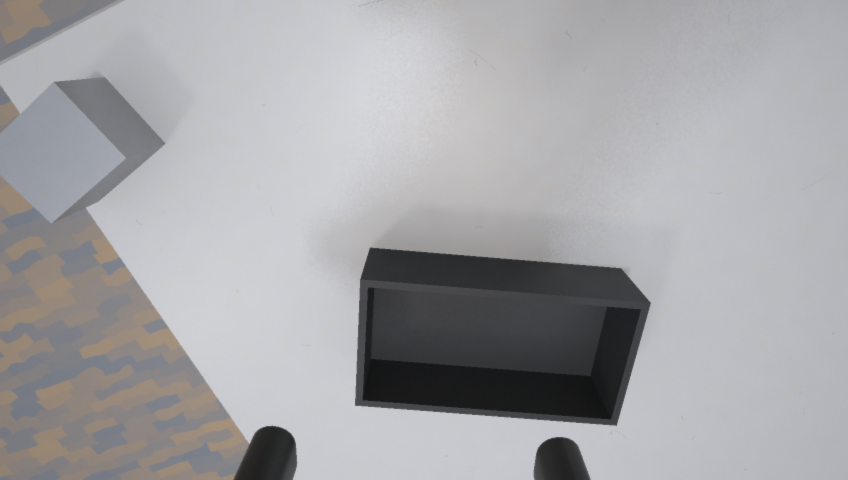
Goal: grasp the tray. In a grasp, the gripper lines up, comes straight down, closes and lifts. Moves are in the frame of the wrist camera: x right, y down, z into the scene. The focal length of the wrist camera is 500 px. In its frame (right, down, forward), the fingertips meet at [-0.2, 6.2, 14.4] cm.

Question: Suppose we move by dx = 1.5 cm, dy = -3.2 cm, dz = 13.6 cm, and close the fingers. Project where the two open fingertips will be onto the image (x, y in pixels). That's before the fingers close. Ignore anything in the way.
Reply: [385, 290] and [507, 295]

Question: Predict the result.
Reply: A finger hits the tray on the way in.
